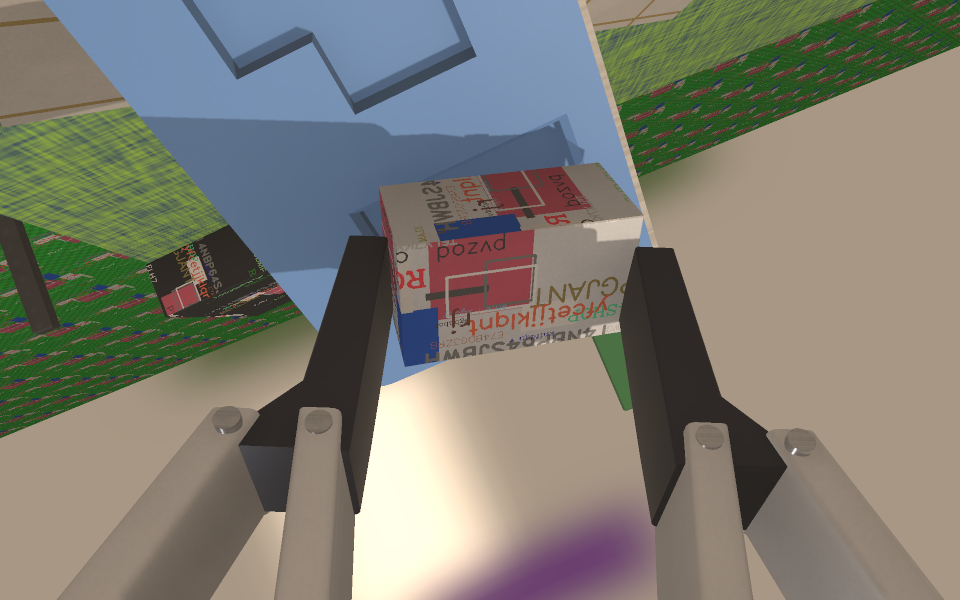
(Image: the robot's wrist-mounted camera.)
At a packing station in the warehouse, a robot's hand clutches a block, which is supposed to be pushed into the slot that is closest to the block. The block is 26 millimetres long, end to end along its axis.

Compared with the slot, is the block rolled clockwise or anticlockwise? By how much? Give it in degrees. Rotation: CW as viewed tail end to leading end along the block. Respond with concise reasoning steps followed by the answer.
Across its leading end, its midline runs from (383, 246) to (590, 219)
Matched to the slot, that would run from (395, 280) to (587, 183)
So it's rolled about 24° clockwise
=> 24 degrees clockwise
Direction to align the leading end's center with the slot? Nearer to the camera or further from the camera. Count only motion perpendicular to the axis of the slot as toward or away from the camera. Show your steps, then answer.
Leading end at (490, 232), slot at (483, 221)
Gap along the axis ≈ 7.8 mm
Pushed straight in, it lands at (485, 215)
Its miss has a component of 5.5 px nearer to the camera
Scale that way ≈ 3.2 px/mm
Offset = 5.5 / 3.2 = 1.7 mm
=> Further
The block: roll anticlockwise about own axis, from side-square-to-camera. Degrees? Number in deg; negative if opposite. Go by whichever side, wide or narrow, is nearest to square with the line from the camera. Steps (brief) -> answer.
Across its leading end, its midline runs from (383, 246) to (590, 219)
Square to the camera, that would run from (395, 280) to (587, 183)
So it's rolled about 24° clockwise
=> -24
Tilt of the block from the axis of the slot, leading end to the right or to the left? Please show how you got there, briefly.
Leading end at (490, 232)
20 mm back along its center line: (513, 278)
If it were straight, that would be at (506, 281)
The difference has a component of 7.8 px to the right
At about 4.41 px/mm, that's 7.8 / 4.41 = 1.8 mm
Its tail end leans asin(1.8 / 20) = 5° that way, so its leading end points to the left
=> Left
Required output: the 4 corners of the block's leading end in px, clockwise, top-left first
(378, 185), (598, 161), (584, 271), (388, 299)
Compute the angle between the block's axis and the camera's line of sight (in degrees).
36
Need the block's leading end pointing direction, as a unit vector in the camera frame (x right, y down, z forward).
[-0.25, -0.60, 0.76]
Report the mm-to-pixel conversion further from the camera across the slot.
3.2
